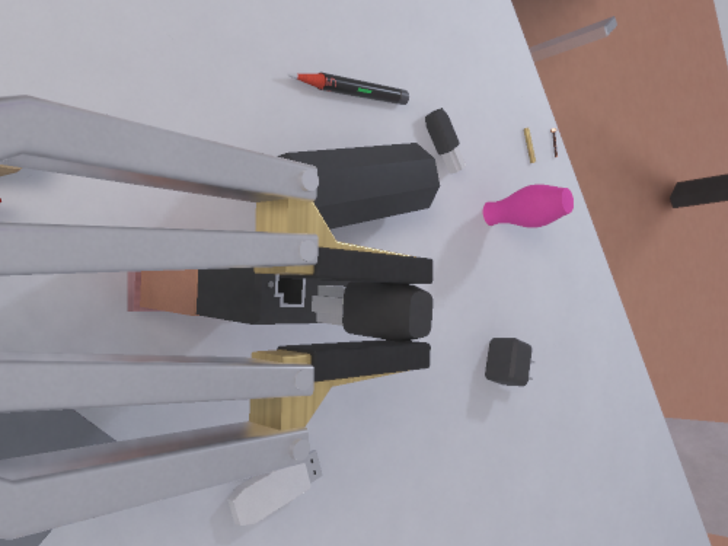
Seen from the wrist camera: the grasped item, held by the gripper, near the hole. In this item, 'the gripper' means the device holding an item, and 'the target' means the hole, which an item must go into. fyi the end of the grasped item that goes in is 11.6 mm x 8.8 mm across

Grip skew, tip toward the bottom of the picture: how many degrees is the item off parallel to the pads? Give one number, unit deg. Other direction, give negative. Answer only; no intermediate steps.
-2
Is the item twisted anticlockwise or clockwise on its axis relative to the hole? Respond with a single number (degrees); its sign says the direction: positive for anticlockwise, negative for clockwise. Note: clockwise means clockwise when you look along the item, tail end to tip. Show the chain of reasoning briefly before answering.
Across its tip, its midline runs from x=324, y=321 to x=326, y=285
Matched to the hole, that would run from x=324, y=321 to x=326, y=285
So it's rolled about 0°
Answer: 0
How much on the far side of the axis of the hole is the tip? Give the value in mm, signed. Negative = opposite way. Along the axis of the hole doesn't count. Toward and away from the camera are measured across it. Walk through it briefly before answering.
Tip at x=325, y=303, hole at x=293, y=285
Gap along the axis ≈ 11.0 mm
Pushed straight in, it lands at x=304, y=301
Its miss has a component of 12.4 px further from the camera
Scale that way ≈ 2.53 px/mm
Offset = 12.4 / 2.53 = 4.9 mm
Answer: 4.9
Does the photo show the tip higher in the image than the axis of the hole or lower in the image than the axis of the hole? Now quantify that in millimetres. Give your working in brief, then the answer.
Tip at x=325, y=303, hole at x=293, y=285
Gap along the axis ≈ 11.0 mm
Pushed straight in, it lands at x=304, y=301
Its miss has a component of 14.8 px toward the bottom of the picture
Scale that way ≈ 3.06 px/mm
Offset = 14.8 / 3.06 = 4.8 mm
Answer: Lower, 4.8 mm
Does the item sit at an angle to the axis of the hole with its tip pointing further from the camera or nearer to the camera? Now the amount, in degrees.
Nearer, 1°
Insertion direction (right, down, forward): [-0.76, -0.06, 0.65]
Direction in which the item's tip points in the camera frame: [-0.77, -0.07, 0.64]
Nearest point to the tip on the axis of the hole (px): x=314, y=287
